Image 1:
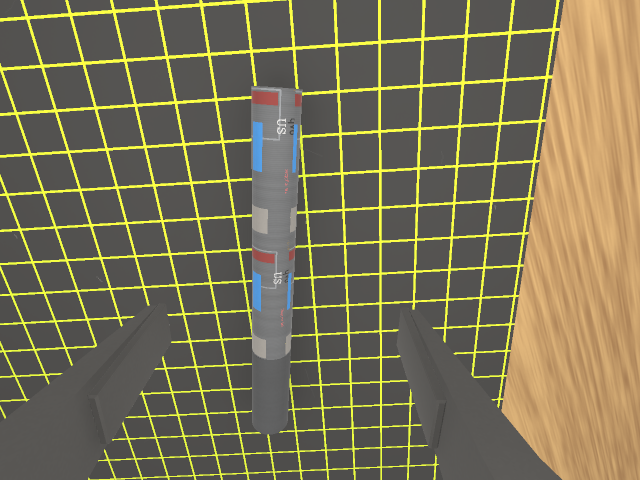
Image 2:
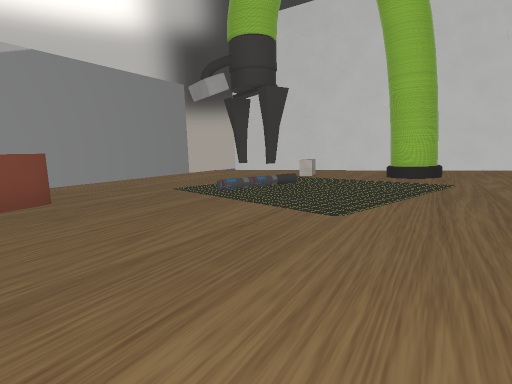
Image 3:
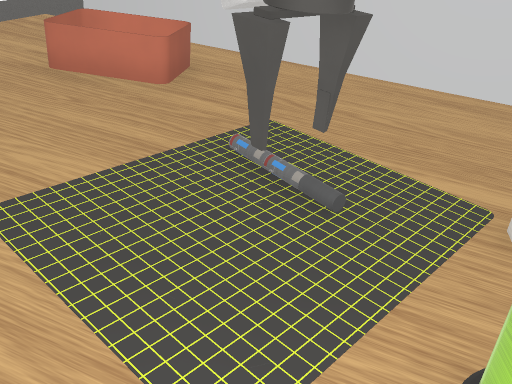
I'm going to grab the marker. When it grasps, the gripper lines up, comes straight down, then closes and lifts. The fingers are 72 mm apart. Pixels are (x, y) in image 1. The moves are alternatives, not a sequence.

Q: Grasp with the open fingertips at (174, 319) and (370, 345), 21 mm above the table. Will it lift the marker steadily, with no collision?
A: No.

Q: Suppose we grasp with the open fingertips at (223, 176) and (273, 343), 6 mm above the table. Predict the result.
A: A finger hits the marker on the way in.

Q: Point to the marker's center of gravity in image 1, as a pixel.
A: (273, 284)

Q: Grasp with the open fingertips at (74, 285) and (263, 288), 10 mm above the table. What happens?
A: A finger hits the marker on the way in.

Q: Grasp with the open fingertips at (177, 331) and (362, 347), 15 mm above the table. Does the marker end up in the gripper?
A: No
